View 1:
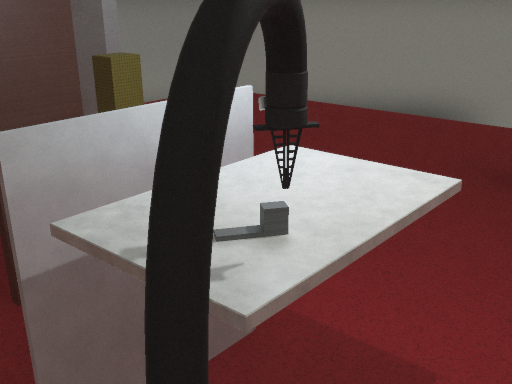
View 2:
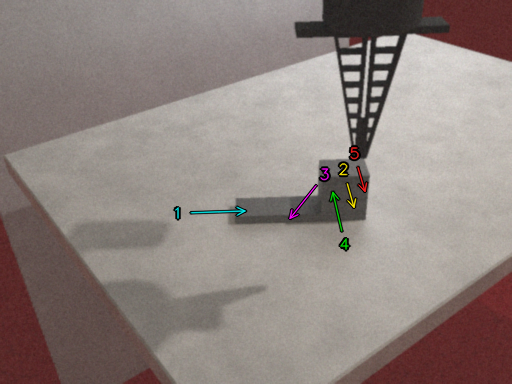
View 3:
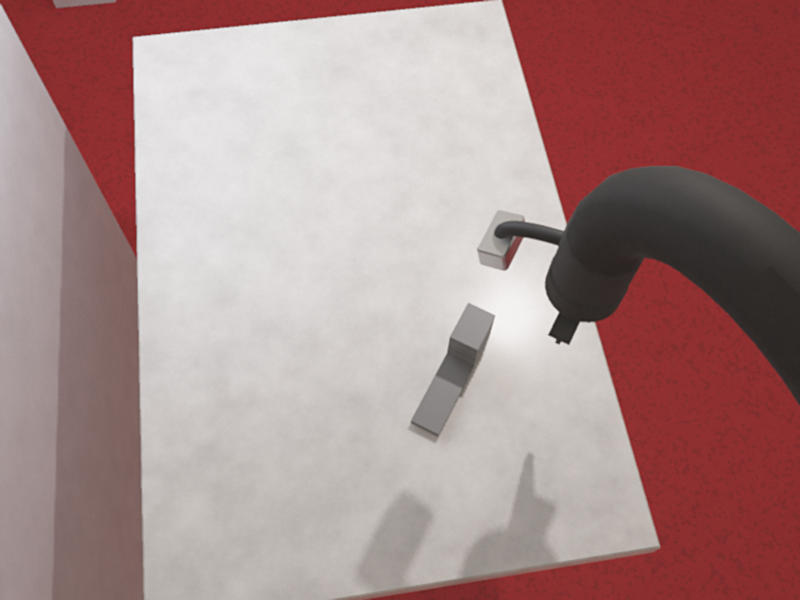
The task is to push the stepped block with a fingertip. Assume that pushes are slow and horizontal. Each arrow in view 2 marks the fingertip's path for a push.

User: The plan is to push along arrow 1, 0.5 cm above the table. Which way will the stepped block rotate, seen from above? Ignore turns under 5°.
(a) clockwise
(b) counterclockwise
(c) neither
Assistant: c
